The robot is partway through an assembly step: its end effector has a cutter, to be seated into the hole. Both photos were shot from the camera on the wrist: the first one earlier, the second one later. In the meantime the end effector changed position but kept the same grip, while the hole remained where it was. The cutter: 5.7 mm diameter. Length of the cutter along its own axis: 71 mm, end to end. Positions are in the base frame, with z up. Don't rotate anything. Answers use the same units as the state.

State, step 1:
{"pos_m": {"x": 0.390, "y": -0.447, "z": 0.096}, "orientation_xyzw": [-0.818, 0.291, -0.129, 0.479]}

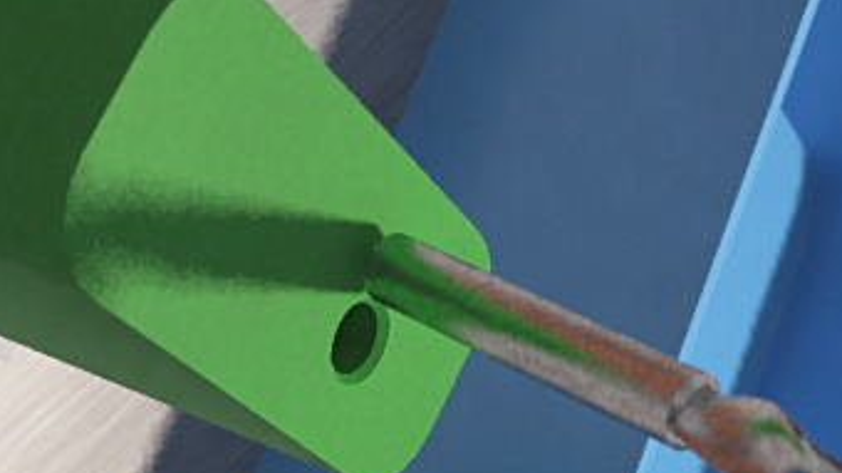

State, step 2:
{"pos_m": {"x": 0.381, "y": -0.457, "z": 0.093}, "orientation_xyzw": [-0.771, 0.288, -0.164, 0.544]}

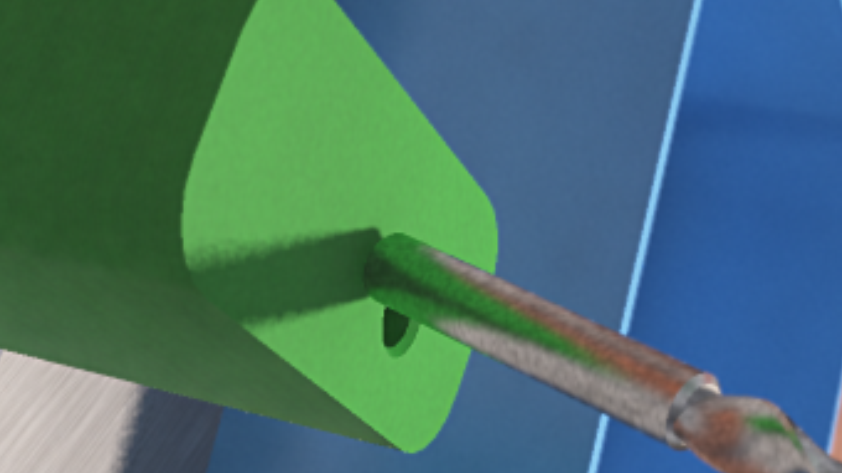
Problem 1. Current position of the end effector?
{"x": 0.381, "y": -0.457, "z": 0.093}
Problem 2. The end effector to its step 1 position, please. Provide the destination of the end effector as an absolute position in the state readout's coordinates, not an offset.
{"x": 0.390, "y": -0.447, "z": 0.096}
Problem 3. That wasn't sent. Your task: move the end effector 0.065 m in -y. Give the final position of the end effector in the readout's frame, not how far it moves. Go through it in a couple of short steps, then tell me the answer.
Now at {"x": 0.381, "y": -0.457, "z": 0.093}
Move by {"x": 0.000, "y": -0.065, "z": 0.000}
x: 0.381 + 0.000 = 0.381
y: -0.457 - 0.065 = -0.522
z: 0.093 + 0.000 = 0.093
Answer: {"x": 0.381, "y": -0.522, "z": 0.093}
